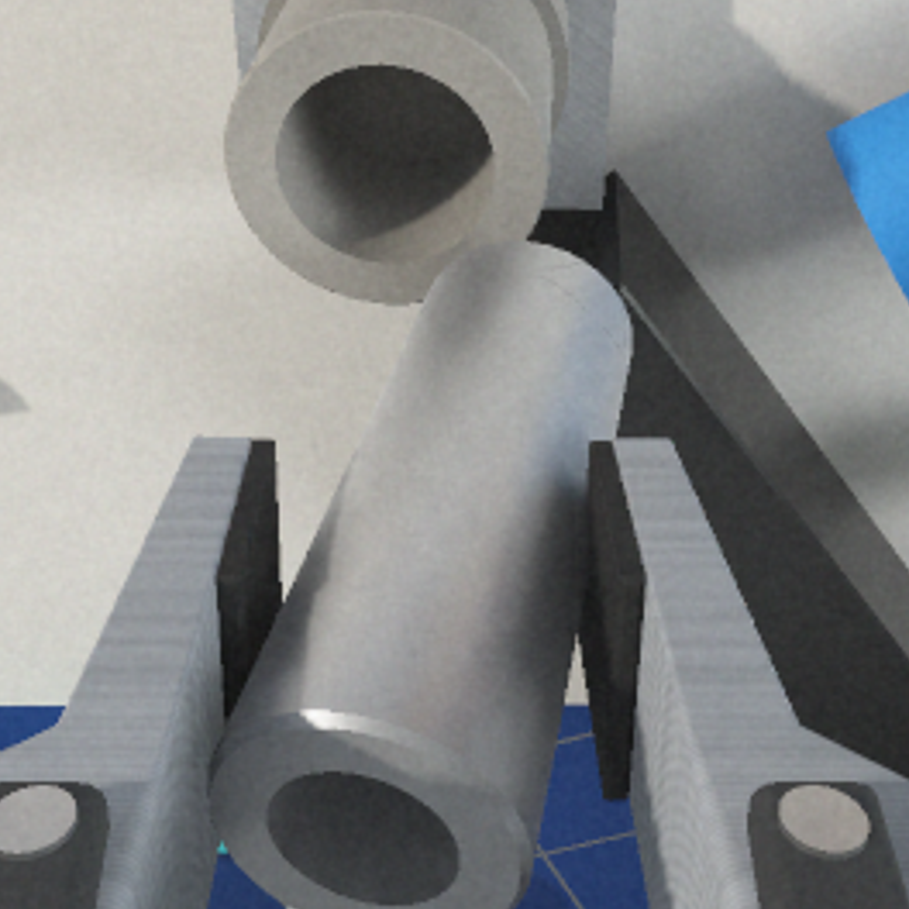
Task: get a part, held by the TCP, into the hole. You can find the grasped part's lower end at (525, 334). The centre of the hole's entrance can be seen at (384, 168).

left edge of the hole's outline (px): (275, 151)
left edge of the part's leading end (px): (423, 309)
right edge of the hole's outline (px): (494, 185)
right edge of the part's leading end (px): (630, 359)
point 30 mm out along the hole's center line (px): (341, 323)
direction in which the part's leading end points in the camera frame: [0.22, -0.49, 0.84]
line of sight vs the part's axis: 34.5°
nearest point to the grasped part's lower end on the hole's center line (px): (379, 188)
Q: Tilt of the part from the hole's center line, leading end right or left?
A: right
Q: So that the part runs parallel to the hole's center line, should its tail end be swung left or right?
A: right
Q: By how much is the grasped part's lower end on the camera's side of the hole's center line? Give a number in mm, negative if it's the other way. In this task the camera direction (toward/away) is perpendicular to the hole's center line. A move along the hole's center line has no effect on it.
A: -15.1
